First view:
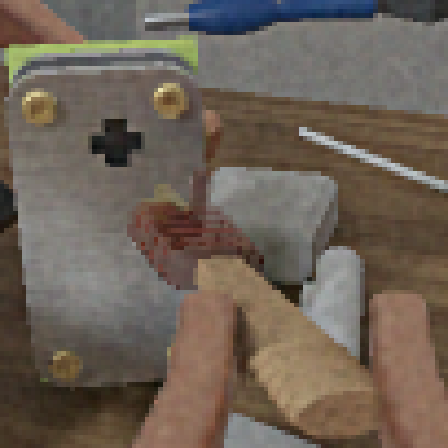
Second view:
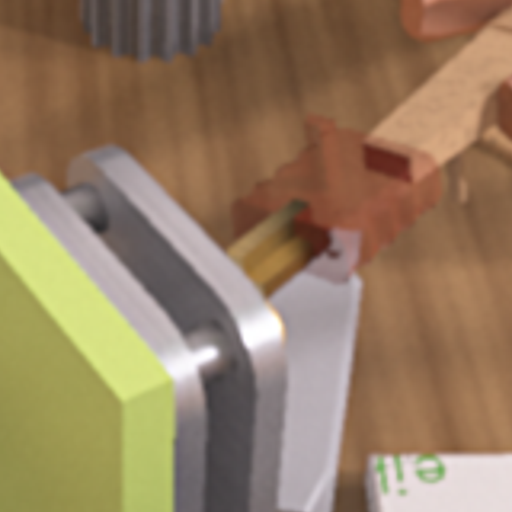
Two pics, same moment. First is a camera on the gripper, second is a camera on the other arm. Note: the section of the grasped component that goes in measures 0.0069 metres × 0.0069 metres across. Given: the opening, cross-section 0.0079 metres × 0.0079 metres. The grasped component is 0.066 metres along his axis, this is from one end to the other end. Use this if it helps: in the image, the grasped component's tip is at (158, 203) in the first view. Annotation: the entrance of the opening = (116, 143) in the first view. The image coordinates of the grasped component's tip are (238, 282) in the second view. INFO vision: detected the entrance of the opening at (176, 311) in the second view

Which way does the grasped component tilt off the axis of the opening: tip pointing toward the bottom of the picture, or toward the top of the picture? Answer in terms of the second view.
down

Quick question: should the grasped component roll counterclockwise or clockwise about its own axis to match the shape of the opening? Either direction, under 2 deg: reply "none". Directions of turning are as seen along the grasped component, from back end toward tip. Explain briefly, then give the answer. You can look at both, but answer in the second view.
Across its tip, its midline runs from (233, 254) to (243, 310)
Matched to the opening, that would run from (239, 257) to (237, 307)
So it's rolled about 12° clockwise
Final answer: counterclockwise

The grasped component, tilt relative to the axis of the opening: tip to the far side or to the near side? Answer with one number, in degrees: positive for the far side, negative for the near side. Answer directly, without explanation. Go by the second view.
-11

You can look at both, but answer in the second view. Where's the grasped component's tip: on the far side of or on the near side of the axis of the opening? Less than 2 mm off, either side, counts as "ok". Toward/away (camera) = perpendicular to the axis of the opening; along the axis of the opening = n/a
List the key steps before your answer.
The second view: tip at (238, 282), opening at (176, 311)
The first view: tip at (158, 203), opening at (116, 143)
Let g be the gap along the axis, d the offset away from the second view's camera, and s the offset downward in the second view
s ≈ -0.3 mm
In the second view it looks 6.9 mm out along the axis: 0.92 g - 0.39 d = 6.9
In the first view it looks 10.1 mm out along the axis: 0.38 g + 0.67 d + 0.64 s = 10.1
Solving: g = 11.3 mm, d = 9.0 mm
Final answer: far side

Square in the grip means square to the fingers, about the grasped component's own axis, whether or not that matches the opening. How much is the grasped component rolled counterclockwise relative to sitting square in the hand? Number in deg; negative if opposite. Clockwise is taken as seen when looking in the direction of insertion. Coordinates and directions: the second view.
-12

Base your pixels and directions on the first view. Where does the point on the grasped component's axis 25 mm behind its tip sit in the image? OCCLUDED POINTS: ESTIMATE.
(215, 267)

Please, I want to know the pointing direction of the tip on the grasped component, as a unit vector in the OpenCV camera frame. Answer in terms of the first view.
[-0.43, -0.36, 0.83]

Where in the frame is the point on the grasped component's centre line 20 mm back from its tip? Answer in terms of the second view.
(356, 187)

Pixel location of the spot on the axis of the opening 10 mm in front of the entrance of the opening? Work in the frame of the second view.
(265, 274)

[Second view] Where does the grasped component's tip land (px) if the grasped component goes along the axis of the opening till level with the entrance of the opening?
(142, 323)

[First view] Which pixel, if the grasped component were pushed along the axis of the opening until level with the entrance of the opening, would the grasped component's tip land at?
(155, 176)

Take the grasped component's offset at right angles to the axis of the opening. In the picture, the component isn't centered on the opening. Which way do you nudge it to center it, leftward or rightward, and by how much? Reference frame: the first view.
Leftward, 6.1 mm

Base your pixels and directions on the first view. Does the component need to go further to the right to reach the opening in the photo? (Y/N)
N

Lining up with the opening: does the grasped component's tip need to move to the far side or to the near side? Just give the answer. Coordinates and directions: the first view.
near side

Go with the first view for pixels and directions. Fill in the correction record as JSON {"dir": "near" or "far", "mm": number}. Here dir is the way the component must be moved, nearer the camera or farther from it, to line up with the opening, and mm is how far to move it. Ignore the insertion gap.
{"dir": "near", "mm": 6.5}
